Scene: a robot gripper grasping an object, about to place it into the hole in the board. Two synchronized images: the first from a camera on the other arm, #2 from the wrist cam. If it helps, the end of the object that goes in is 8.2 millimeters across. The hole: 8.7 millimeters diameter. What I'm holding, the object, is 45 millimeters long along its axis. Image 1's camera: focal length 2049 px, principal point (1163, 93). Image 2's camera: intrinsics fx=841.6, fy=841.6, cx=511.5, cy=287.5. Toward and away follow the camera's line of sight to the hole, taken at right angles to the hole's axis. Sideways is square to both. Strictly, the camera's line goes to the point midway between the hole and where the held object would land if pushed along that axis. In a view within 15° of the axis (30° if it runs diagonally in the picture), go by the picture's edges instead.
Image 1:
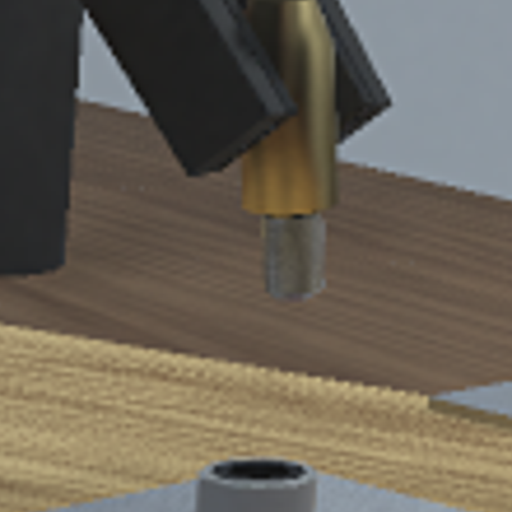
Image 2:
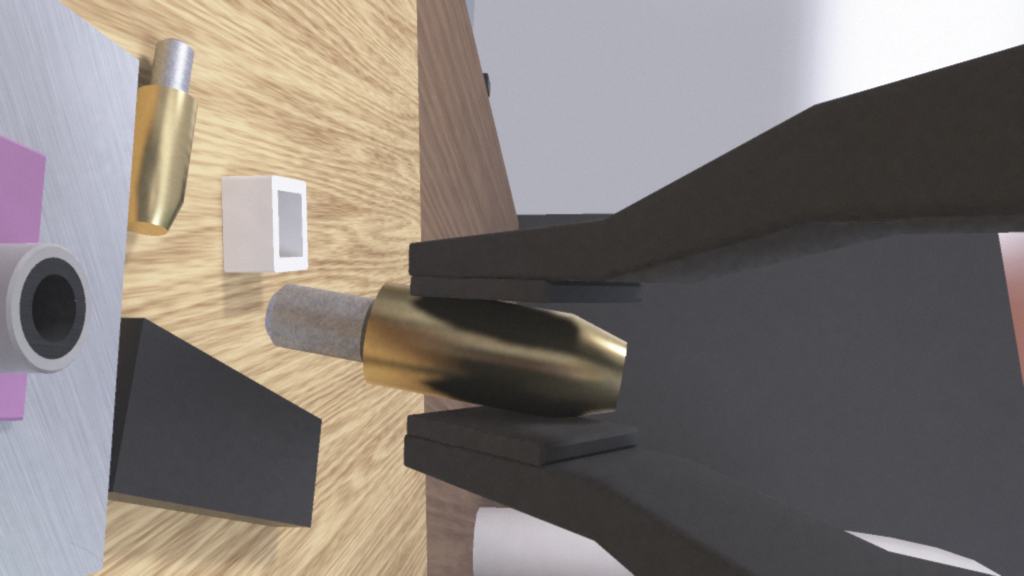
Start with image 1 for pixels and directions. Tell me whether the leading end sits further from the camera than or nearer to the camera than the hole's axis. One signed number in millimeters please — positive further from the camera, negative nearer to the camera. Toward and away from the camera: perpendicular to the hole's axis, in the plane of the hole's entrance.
-3.2
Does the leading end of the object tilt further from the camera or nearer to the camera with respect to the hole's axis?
Further
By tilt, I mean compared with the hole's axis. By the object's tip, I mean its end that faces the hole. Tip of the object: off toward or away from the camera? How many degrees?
Away, 7.6°
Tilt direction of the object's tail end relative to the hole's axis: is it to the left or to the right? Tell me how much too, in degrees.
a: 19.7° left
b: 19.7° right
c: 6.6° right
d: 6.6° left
d
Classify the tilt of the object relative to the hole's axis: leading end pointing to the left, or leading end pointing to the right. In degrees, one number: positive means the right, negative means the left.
+6.6
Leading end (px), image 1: (294, 294)
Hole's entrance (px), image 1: (259, 471)
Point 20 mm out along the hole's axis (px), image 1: (270, 338)
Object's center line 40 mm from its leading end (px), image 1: (283, 27)
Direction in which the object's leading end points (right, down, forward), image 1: [-0.05, 0.97, 0.22]
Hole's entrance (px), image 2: (54, 308)
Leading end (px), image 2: (274, 313)
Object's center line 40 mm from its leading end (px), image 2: (584, 370)
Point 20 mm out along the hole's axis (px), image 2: (205, 307)
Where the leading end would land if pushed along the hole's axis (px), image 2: (74, 313)
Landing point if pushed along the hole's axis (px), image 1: (278, 477)
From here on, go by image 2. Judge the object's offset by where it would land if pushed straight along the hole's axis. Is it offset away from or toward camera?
Away
